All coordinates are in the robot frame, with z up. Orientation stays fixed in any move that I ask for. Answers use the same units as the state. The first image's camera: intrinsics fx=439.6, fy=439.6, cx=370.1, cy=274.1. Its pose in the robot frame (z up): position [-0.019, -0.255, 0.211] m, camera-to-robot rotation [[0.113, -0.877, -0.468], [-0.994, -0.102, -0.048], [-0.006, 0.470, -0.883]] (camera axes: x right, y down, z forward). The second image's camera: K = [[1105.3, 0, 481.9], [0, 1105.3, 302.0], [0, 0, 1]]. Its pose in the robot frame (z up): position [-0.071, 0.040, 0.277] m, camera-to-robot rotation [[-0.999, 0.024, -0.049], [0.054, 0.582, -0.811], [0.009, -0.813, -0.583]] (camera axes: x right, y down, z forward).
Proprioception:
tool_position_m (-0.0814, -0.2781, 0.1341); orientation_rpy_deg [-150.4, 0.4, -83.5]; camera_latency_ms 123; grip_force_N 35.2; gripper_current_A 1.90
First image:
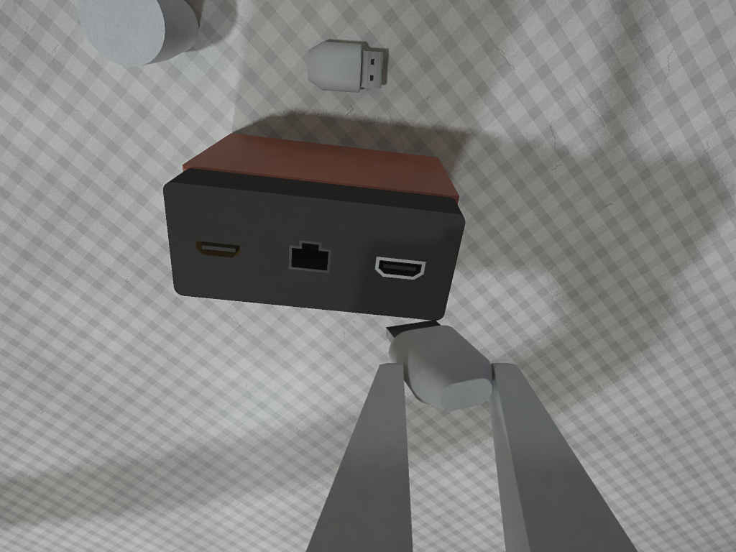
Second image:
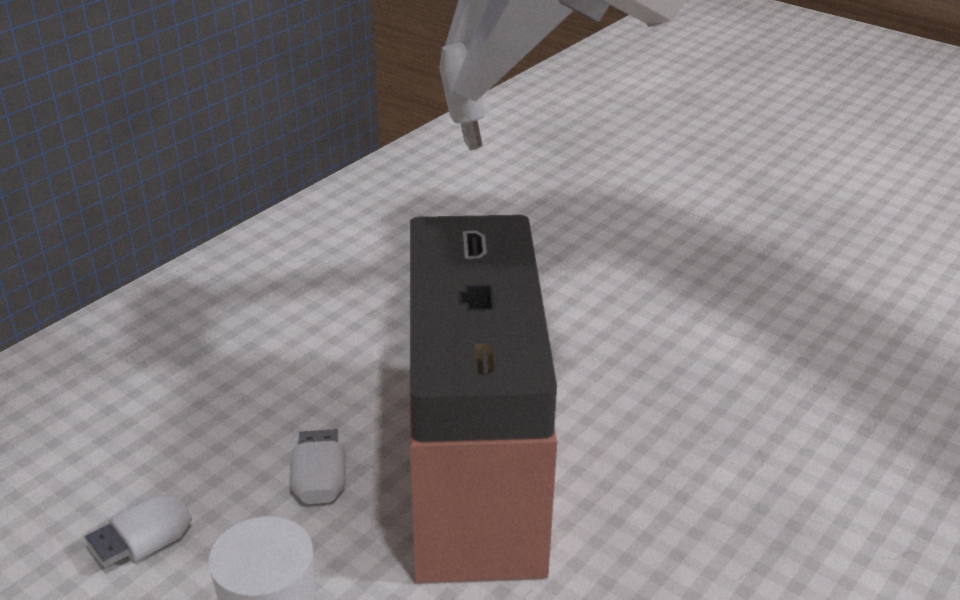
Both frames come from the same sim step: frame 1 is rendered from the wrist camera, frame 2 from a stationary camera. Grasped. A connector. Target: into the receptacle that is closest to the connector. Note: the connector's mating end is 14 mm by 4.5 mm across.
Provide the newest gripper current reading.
1.90 A

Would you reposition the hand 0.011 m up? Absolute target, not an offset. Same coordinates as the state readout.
(-0.0814, -0.2781, 0.1451)

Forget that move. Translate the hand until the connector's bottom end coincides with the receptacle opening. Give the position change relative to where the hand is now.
(-0.0004, 0.0009, -0.0367)
